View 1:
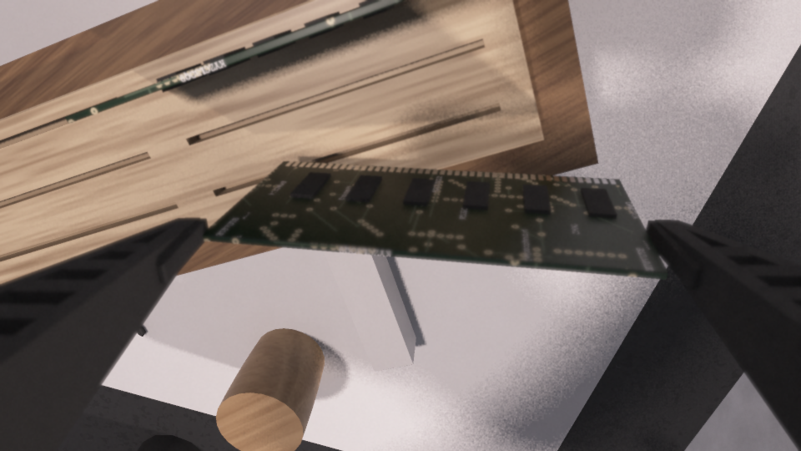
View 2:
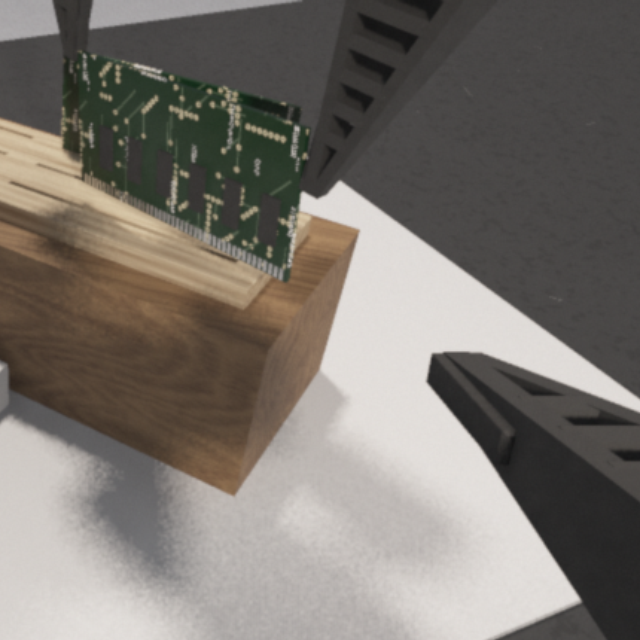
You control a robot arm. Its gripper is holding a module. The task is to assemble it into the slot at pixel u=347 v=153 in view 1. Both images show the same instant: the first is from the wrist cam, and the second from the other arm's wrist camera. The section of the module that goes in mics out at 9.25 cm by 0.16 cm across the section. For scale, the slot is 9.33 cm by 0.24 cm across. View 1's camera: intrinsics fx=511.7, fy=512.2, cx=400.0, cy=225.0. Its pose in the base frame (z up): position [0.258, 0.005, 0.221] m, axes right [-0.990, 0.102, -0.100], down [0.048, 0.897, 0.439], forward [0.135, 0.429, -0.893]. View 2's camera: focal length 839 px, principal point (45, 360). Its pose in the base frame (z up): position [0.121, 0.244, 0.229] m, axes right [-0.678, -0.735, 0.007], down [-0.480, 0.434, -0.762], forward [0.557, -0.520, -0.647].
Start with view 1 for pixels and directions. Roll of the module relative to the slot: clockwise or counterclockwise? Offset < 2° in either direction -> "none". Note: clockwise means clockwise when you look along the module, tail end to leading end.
clockwise

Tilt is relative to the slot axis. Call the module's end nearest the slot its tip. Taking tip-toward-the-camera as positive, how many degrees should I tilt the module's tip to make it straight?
-2 degrees

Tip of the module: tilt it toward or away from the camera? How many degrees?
Away, 2°

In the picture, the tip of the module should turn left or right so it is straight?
left
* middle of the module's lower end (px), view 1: (442, 172)
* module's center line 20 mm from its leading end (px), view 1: (433, 201)
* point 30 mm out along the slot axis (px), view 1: (324, 190)
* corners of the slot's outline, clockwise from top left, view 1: (216, 189), (493, 104), (495, 112), (220, 195)
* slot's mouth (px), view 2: (115, 218)
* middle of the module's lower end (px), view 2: (174, 226)
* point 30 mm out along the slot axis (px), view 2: (121, 139)
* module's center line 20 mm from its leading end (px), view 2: (176, 168)
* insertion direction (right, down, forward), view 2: [-0.01, 0.76, 0.65]
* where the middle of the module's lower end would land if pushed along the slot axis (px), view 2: (170, 256)
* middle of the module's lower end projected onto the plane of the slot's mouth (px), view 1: (443, 158)
